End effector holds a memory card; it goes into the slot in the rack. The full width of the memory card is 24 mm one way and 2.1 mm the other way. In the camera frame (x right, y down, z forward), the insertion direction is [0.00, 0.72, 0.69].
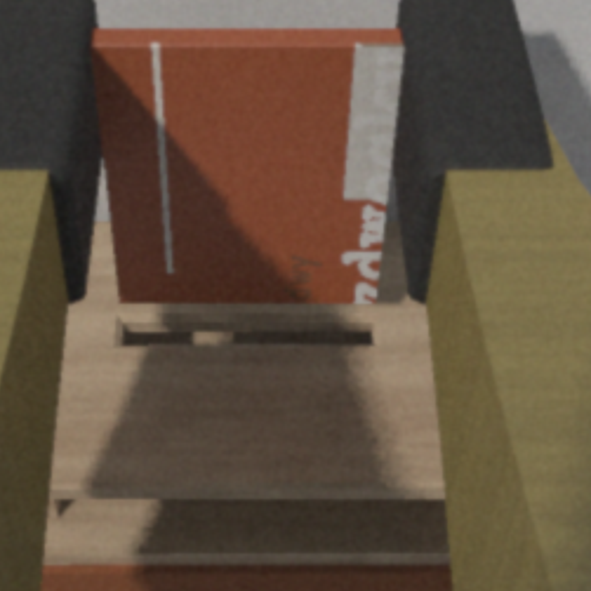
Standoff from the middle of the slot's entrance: 5.4 mm

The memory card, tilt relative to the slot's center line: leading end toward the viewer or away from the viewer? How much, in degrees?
Toward, 2°
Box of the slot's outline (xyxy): [120, 318, 374, 341]
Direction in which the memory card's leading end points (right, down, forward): [0.00, 0.74, 0.67]
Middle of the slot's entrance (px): (247, 329)
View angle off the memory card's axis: 38°

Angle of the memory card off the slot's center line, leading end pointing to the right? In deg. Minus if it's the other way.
0
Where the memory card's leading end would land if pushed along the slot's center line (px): (247, 329)
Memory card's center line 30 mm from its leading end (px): (247, 55)
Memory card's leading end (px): (247, 295)
